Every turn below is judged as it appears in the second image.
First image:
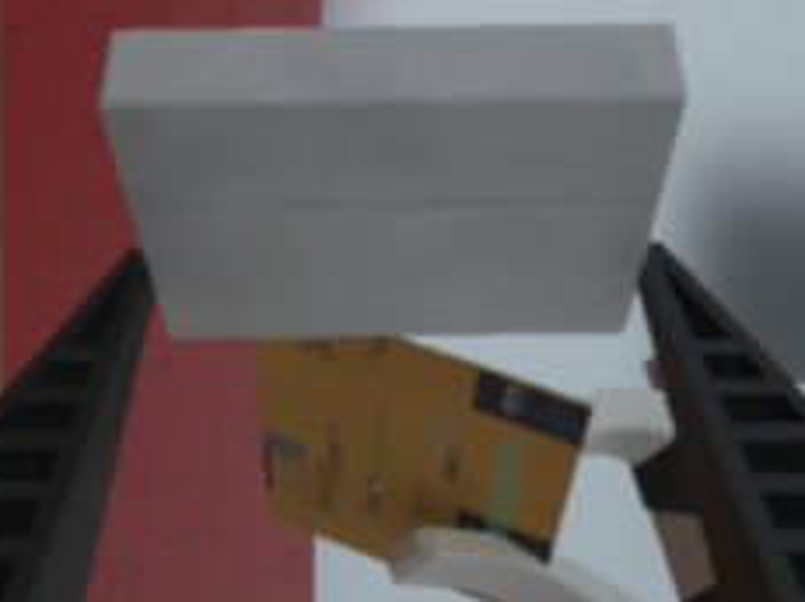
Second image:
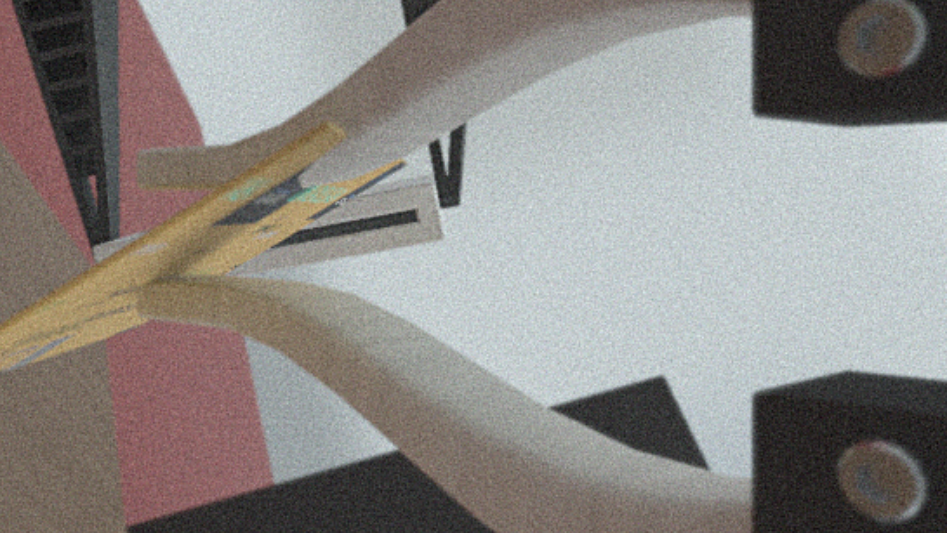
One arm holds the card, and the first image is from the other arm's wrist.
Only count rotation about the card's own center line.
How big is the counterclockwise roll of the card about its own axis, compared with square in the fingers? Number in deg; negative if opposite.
31
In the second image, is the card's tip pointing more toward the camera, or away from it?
Away
